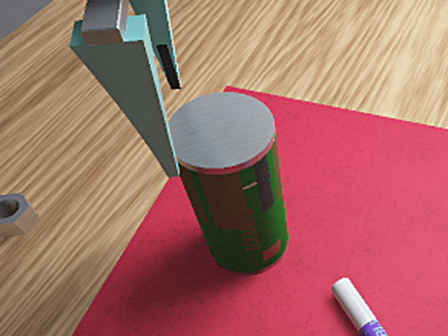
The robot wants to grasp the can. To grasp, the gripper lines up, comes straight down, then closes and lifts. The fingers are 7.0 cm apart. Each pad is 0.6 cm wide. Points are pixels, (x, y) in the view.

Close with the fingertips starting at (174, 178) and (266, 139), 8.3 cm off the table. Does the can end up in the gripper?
Yes.
